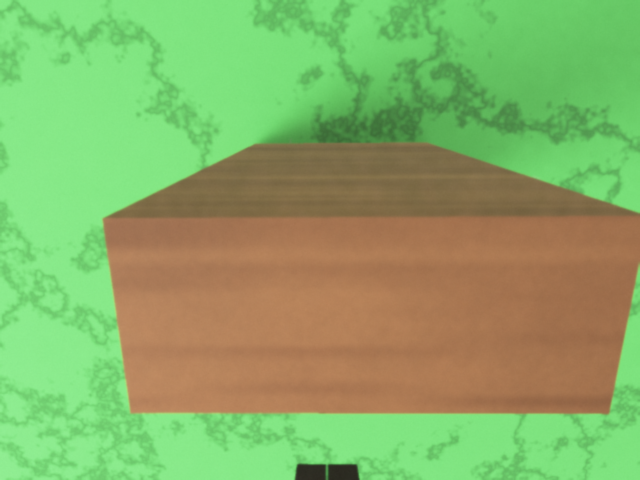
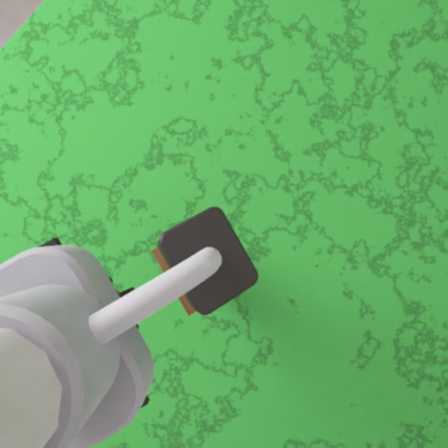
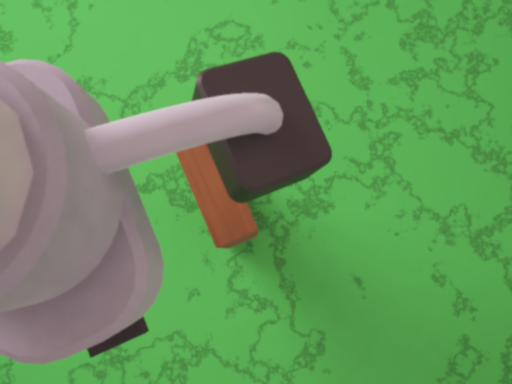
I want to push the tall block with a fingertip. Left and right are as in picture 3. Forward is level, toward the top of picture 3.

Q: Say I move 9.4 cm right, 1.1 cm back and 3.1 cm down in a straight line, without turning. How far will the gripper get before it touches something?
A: About 4.3 cm
